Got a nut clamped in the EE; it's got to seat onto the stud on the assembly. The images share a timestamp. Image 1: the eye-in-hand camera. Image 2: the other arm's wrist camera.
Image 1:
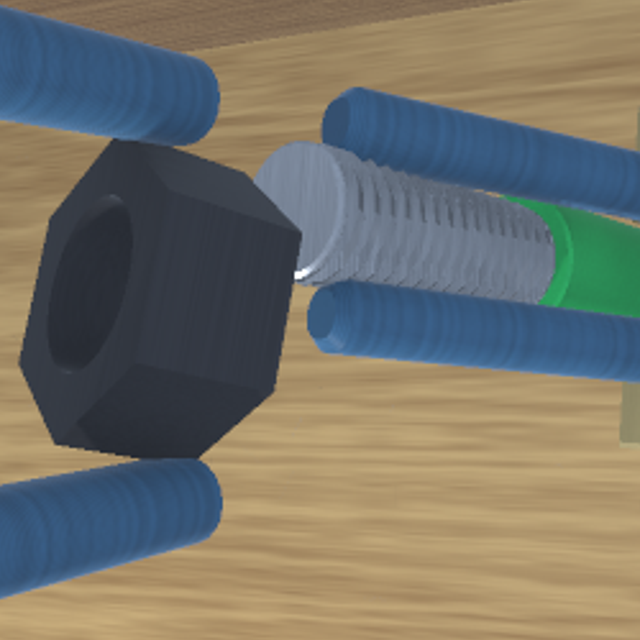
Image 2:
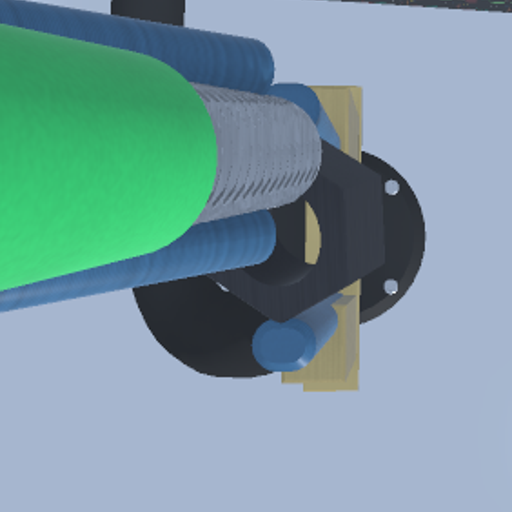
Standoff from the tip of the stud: 14.8 mm
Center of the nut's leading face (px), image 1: (219, 317)
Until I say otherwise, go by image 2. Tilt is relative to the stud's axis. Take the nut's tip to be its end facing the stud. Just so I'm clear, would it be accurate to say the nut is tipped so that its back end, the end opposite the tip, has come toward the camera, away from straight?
Yes
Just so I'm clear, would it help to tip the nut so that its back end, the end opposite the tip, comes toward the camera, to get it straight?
No
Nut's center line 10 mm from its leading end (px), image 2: (298, 223)
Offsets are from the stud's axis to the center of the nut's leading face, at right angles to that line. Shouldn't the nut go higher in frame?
Yes
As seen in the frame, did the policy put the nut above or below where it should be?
Below
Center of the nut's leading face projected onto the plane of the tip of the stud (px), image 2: (243, 243)
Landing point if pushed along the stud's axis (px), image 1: (306, 329)
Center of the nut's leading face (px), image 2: (272, 234)
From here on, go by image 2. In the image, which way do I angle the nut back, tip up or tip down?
Tip up
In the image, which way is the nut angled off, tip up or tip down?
Tip down
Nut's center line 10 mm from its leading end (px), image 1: (144, 298)
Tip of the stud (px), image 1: (289, 209)
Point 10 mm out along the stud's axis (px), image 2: (288, 151)
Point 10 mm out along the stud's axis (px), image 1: (233, 195)
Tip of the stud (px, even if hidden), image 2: (269, 151)
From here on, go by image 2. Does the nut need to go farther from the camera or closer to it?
Closer to the camera, by 7.5 mm.
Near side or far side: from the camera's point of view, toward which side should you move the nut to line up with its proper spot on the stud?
Near side
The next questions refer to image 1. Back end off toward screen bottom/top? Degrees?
Toward screen top, 5°
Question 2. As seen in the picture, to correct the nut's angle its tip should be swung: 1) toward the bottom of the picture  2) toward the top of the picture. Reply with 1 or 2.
2
